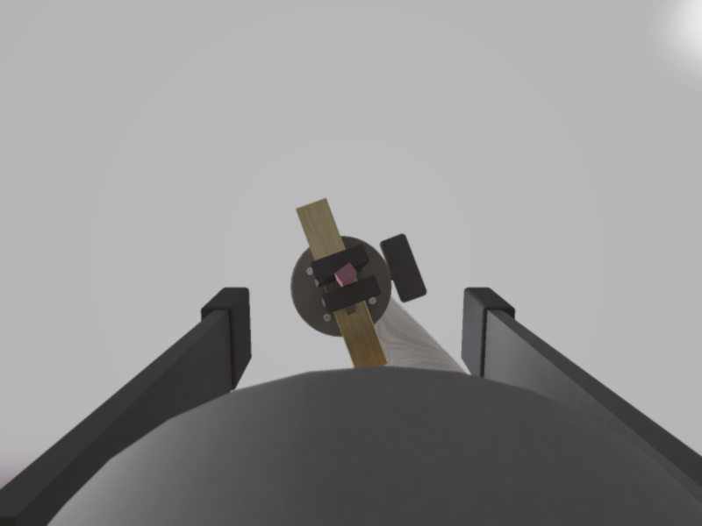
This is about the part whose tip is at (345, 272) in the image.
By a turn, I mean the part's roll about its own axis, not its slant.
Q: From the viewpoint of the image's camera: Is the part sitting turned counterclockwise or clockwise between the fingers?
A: counterclockwise

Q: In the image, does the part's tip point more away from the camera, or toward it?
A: toward
